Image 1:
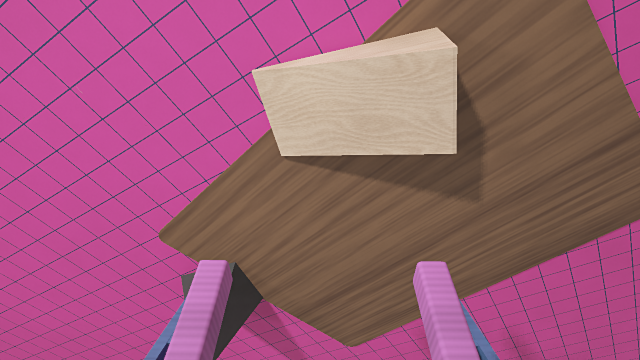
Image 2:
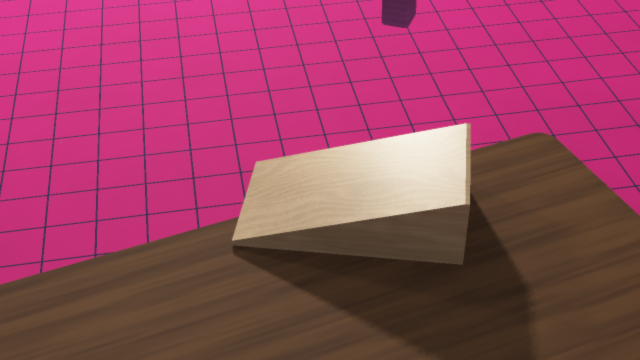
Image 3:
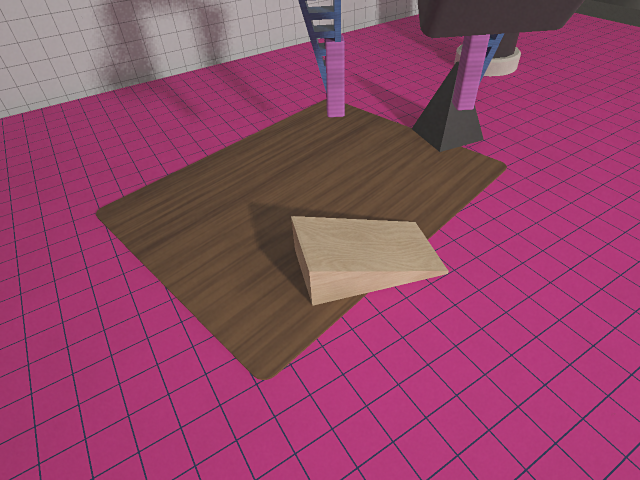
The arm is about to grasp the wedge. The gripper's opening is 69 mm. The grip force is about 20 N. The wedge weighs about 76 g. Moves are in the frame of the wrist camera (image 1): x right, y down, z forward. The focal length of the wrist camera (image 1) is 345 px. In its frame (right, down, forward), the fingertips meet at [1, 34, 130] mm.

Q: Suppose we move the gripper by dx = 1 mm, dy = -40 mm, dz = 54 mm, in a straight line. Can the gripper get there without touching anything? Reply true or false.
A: true

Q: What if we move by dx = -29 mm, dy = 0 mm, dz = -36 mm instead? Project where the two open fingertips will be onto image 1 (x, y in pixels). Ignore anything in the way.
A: [91, 304] and [344, 306]

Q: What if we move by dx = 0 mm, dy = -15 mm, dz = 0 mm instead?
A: [230, 230] and [414, 231]
